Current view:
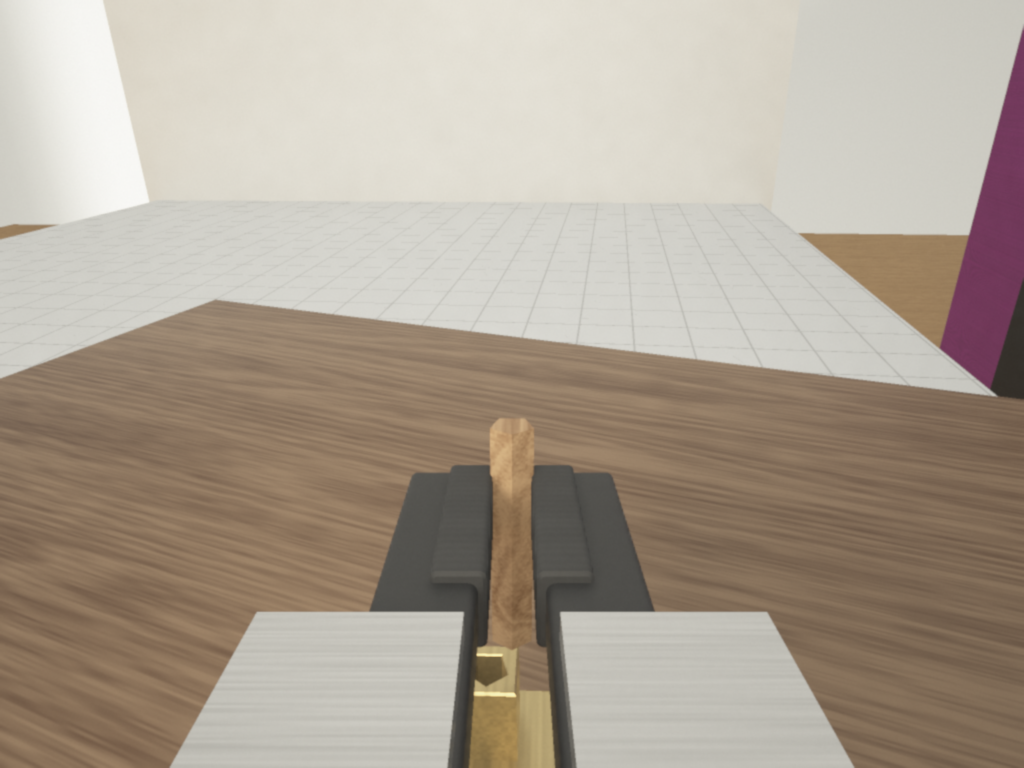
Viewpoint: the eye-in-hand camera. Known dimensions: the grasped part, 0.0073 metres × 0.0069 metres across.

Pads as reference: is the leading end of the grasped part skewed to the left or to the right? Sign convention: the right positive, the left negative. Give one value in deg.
0

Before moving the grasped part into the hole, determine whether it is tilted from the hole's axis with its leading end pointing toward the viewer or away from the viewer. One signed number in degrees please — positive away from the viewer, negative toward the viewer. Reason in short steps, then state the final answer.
Leading end at [511, 636]
30 mm back along its center line: [511, 492]
If it were straight, that would be at [509, 501]
The difference has a component of 9.0 px away from the viewer
At about 3.28 px/mm, that's 9.0 / 3.28 = 2.7 mm
Its top leans asin(2.7 / 30) = 5° that way, so its leading end points toward the viewer
So: -5

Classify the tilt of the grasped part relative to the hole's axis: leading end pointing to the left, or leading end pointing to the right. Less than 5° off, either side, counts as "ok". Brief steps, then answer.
Leading end at [511, 636]
30 mm back along its center line: [511, 492]
If it were straight, that would be at [509, 501]
The difference has a component of 3.5 px to the right
At about 5.85 px/mm, that's 3.5 / 5.85 = 0.6 mm
Its top leans asin(0.6 / 30) = 1° that way, so its leading end points to the left
So: ok

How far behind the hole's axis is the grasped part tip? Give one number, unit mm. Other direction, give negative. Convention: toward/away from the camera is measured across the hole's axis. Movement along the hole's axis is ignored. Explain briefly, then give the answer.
Leading end at [511, 636], hole at [487, 668]
Gap along the axis ≈ 10.2 mm
Pushed straight in, it lands at [512, 676]
Its miss has a component of 9.1 px toward the viewer
Scale that way ≈ 4.1 px/mm
Offset = 9.1 / 4.1 = 2.2 mm
So: -2.2

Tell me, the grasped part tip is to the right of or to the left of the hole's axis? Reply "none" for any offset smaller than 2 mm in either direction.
right
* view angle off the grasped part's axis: 51°
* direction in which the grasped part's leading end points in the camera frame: [0.00, 0.95, 0.32]
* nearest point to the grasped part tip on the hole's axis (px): [486, 628]
